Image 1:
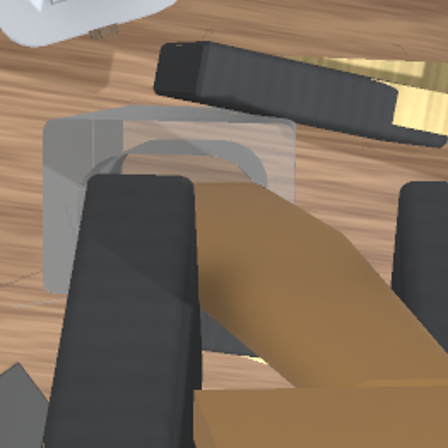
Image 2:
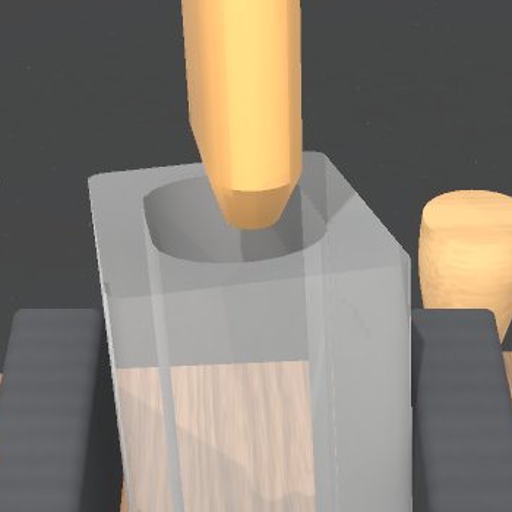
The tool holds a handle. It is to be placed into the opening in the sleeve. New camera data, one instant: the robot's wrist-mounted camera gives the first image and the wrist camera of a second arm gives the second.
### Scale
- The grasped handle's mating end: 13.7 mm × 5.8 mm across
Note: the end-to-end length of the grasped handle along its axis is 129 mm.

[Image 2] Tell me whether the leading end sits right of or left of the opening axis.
right
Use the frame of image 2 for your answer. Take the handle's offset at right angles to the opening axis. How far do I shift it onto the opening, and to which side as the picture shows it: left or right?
1.1 mm to the left
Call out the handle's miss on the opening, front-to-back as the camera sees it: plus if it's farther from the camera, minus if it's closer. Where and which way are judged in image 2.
-4.0 mm
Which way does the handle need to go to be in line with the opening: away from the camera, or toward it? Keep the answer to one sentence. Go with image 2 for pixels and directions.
It needs to go away from the camera.
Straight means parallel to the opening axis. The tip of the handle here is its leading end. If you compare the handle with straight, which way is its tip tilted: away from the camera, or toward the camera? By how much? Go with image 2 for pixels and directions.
Away from the camera, 9 degrees
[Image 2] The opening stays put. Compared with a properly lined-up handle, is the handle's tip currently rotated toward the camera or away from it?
The tip is rotated 9° away from the camera.
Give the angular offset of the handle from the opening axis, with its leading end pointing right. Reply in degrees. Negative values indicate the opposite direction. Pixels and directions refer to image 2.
-1
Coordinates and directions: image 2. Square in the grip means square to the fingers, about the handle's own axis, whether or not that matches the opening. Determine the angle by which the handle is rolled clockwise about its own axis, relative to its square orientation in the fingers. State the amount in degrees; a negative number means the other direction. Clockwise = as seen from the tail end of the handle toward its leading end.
0
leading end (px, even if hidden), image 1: [206, 206]
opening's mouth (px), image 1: [168, 209]
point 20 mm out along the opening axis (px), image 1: [148, 229]
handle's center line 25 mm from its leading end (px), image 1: [233, 233]
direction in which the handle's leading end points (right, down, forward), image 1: [-0.19, -0.11, 0.98]
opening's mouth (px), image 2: [230, 213]
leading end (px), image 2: [246, 199]
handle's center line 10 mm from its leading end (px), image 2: [239, 51]
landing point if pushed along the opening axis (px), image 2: [248, 231]
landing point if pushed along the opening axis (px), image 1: [207, 204]
